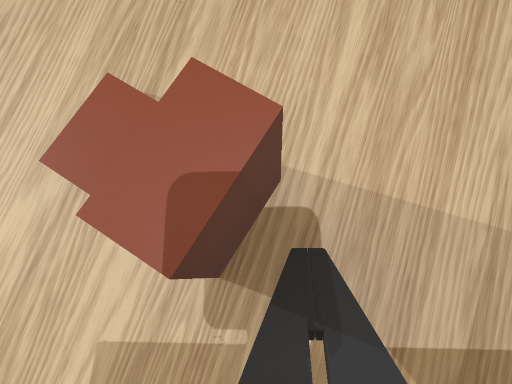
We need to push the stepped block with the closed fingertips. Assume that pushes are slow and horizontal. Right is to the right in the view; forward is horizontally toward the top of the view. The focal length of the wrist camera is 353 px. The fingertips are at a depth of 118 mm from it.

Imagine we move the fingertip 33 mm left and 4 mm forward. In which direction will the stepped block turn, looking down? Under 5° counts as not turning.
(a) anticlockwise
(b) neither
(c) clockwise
c

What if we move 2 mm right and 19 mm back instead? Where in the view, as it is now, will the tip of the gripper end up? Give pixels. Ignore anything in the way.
(315, 312)

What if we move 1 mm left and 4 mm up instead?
(304, 251)

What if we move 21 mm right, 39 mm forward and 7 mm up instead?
(369, 133)

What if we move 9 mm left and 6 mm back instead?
(279, 269)
